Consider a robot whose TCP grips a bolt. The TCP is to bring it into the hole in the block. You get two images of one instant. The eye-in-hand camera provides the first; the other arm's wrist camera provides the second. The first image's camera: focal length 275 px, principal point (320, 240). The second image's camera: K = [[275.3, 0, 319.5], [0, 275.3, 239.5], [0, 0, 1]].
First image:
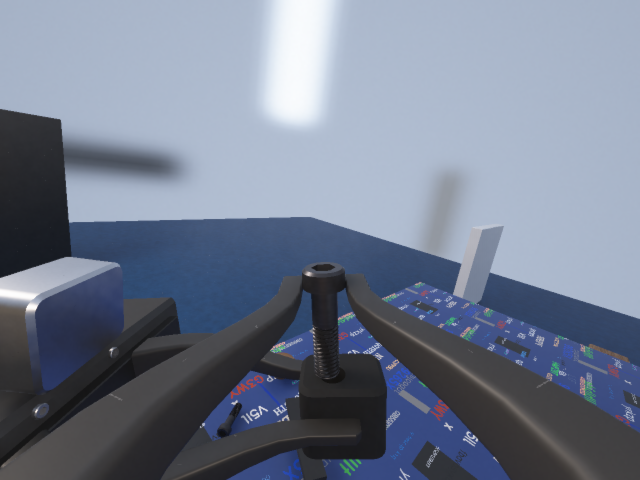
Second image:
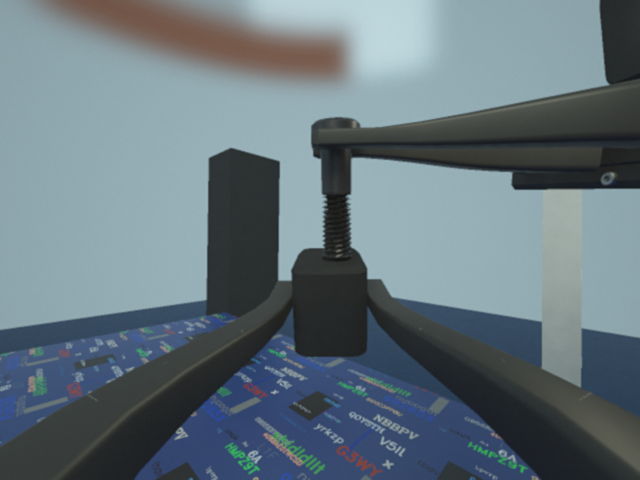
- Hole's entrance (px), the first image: (332, 374)
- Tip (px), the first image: (326, 371)
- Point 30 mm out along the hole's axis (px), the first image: (330, 302)
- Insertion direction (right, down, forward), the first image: [0.04, 0.98, 0.20]
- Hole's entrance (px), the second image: (336, 258)
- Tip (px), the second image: (337, 255)
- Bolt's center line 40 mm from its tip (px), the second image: (335, 131)
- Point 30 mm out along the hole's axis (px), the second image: (335, 168)
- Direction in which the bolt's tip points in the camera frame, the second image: [0.02, 0.98, 0.17]
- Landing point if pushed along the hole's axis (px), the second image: (337, 259)
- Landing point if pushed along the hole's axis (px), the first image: (327, 374)
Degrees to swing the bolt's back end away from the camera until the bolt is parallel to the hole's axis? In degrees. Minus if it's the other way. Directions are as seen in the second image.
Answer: 0
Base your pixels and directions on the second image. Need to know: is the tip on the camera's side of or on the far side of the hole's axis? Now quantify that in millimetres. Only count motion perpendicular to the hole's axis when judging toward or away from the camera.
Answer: Camera's side, 2.1 mm
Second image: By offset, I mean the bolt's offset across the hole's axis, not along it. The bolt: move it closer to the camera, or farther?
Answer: Farther
